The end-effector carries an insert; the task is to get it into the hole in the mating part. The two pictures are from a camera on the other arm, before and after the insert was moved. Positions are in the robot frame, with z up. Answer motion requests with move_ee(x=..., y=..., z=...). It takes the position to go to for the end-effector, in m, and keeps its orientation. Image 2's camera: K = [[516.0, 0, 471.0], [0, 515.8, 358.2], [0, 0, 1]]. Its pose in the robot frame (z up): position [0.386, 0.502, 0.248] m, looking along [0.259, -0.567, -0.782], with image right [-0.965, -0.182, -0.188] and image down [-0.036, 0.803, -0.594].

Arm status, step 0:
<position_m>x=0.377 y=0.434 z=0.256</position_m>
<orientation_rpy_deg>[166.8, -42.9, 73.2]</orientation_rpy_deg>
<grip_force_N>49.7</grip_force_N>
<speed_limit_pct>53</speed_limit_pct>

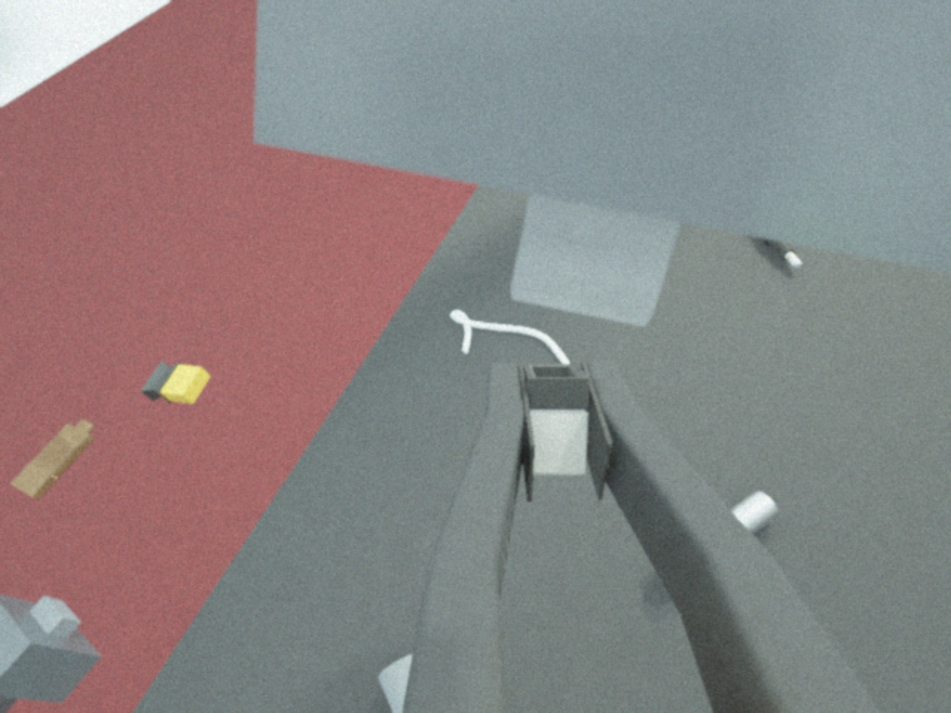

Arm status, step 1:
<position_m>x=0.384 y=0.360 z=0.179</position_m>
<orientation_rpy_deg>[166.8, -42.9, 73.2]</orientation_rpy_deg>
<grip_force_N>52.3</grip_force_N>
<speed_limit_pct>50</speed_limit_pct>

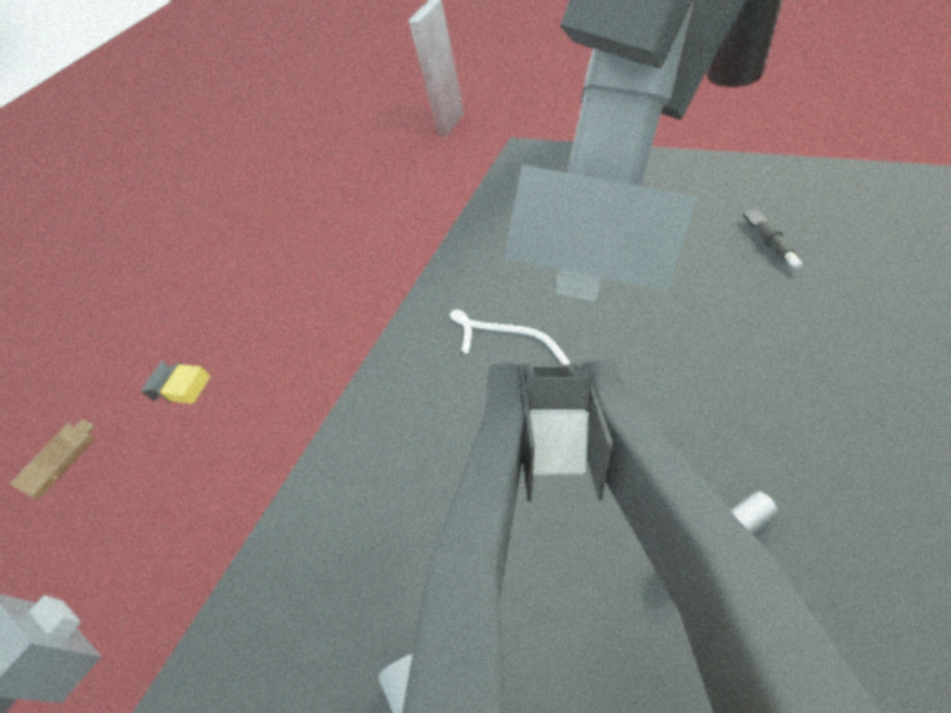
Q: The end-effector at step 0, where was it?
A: x=0.377 y=0.434 z=0.256
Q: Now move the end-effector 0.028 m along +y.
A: move_ee(x=0.384, y=0.388, z=0.179)
